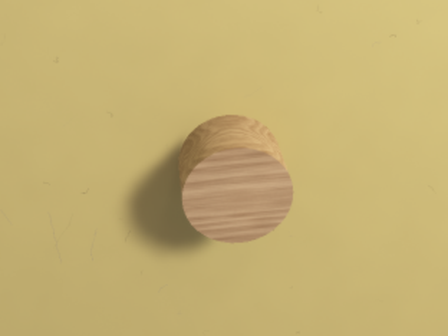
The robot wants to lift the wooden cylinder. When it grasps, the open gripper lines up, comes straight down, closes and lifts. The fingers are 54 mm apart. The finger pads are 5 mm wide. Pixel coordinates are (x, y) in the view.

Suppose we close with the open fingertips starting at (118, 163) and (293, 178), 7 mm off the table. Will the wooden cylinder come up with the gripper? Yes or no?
Yes
